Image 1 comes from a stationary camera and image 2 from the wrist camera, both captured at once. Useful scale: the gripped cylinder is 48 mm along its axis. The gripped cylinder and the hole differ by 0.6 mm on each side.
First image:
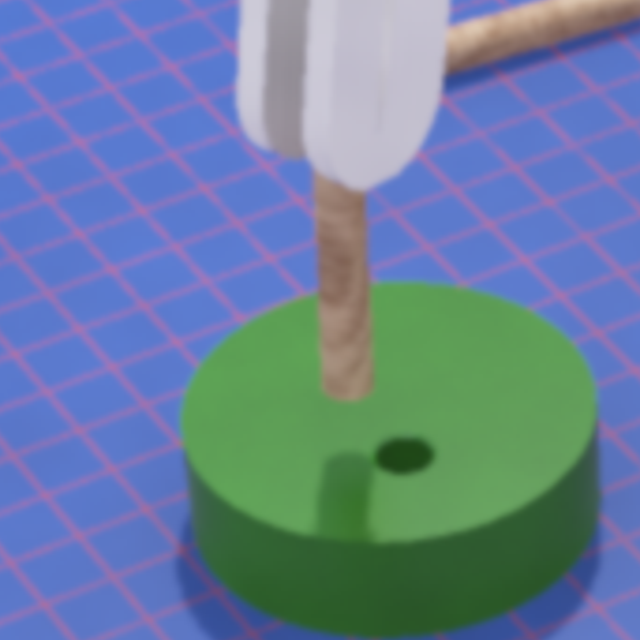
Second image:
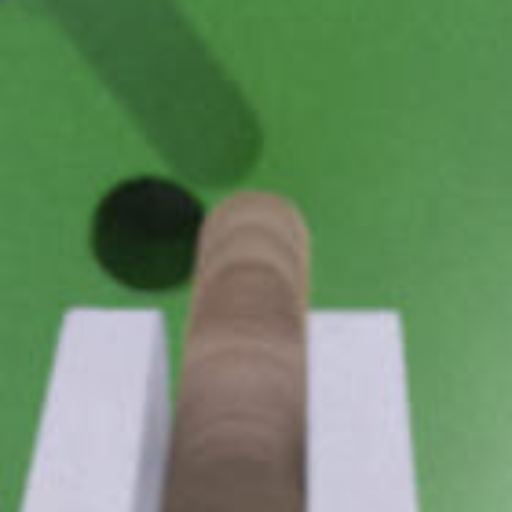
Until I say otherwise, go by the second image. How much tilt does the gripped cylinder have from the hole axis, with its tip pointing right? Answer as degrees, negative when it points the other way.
0
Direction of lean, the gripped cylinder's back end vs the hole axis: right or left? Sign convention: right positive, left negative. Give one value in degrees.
0
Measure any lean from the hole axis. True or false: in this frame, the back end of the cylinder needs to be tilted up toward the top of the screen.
True
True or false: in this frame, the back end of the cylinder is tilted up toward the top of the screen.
False
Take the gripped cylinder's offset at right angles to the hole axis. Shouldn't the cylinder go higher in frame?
No
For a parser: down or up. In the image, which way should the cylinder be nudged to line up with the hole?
down
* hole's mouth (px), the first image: [404, 453]
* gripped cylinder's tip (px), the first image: [348, 385]
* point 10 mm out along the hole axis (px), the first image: [399, 398]
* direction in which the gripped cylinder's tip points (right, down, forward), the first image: [-0.03, 0.77, 0.64]
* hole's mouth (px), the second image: [149, 236]
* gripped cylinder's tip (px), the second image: [254, 243]
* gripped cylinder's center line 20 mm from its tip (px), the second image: [247, 340]
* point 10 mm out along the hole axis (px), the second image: [140, 272]
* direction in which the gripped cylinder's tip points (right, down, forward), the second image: [0.01, -0.37, 0.93]
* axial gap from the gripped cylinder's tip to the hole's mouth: 10 mm
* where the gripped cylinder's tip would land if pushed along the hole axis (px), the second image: [257, 209]
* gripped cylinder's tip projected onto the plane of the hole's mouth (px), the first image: [353, 441]
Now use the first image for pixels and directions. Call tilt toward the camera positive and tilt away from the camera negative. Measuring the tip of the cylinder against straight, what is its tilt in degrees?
+2°
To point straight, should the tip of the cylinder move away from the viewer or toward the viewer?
away
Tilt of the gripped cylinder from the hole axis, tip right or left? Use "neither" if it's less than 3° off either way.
neither
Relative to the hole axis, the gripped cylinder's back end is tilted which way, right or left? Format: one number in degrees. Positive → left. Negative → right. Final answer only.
-2
